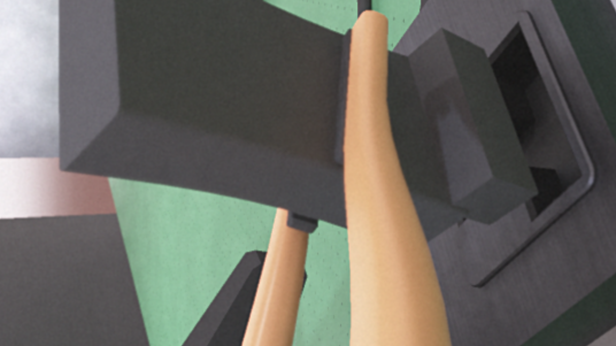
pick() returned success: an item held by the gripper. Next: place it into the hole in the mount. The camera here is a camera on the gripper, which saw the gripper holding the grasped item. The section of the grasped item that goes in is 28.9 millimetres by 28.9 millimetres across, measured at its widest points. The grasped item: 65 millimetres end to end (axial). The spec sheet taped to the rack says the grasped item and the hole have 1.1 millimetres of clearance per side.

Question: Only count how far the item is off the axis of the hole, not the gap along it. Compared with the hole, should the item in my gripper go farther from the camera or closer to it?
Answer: It should go farther from the camera.

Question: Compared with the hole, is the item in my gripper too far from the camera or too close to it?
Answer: It's too close to the camera.

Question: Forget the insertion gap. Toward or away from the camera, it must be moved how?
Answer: Away from the camera

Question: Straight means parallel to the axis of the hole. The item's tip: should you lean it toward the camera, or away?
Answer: toward

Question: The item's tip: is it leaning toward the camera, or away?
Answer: away

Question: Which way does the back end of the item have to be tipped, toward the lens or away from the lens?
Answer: Away from the lens

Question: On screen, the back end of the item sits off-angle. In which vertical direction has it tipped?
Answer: Up

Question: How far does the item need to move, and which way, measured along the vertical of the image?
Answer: 4 mm toward the top
